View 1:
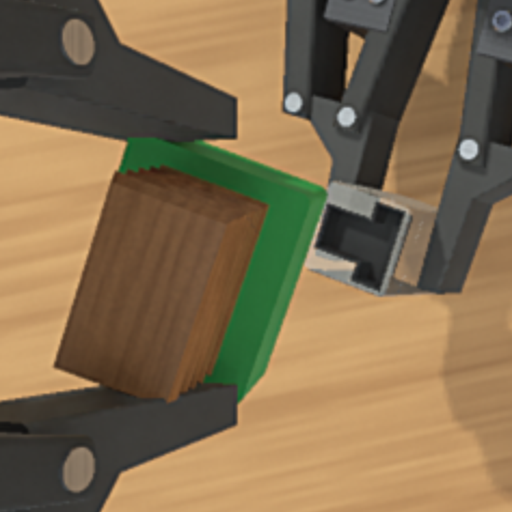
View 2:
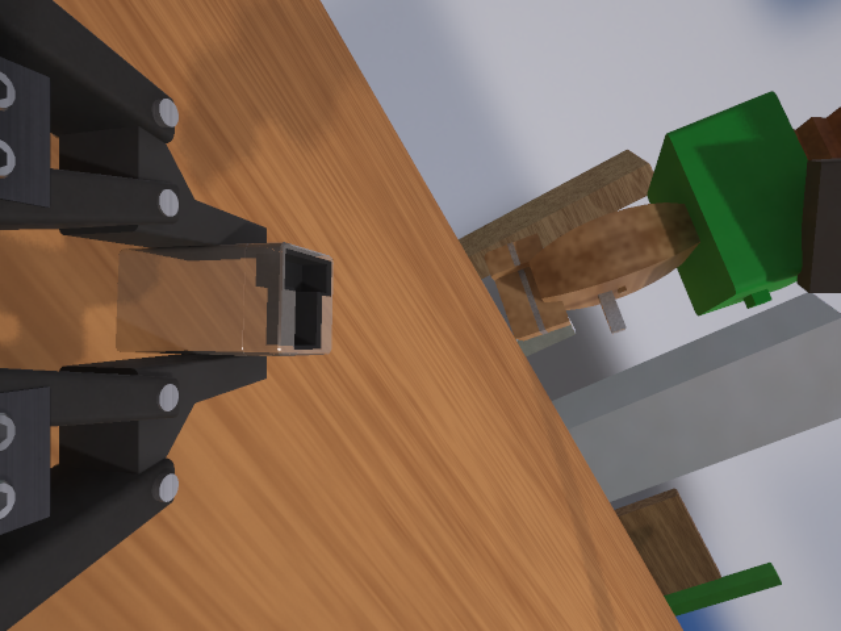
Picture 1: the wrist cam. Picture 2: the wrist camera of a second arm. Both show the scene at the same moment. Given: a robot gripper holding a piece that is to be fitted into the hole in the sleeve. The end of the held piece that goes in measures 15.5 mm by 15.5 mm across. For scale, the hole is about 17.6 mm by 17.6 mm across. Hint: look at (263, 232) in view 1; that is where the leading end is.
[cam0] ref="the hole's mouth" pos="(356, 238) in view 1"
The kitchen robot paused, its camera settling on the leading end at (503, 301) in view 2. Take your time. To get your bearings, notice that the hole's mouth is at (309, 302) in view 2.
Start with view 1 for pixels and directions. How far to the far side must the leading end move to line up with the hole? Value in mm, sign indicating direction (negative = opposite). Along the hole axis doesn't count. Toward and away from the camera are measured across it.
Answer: -0.1

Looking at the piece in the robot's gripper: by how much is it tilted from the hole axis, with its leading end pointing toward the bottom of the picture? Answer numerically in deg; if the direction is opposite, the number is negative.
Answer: -7.7

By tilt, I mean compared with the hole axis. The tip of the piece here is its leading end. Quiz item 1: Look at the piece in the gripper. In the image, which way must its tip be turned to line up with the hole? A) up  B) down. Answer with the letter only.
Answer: B

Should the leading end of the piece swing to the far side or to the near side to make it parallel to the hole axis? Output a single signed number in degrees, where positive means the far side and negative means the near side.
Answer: -18.8

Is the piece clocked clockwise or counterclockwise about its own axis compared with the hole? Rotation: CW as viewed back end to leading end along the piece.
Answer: clockwise

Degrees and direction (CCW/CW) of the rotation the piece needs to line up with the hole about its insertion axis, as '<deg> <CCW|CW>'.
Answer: 3.2 CCW
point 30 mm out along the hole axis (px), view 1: (290, 232)
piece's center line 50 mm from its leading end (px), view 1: (181, 274)
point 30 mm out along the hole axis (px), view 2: (452, 301)
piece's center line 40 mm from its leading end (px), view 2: (728, 219)
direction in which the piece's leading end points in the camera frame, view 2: [-0.91, 0.34, 0.22]
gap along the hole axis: 39.6 mm
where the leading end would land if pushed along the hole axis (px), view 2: (310, 302)
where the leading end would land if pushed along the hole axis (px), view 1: (355, 240)

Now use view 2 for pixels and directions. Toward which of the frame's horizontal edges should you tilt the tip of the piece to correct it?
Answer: Toward the top edge

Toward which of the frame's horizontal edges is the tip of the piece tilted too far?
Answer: Toward the bottom edge
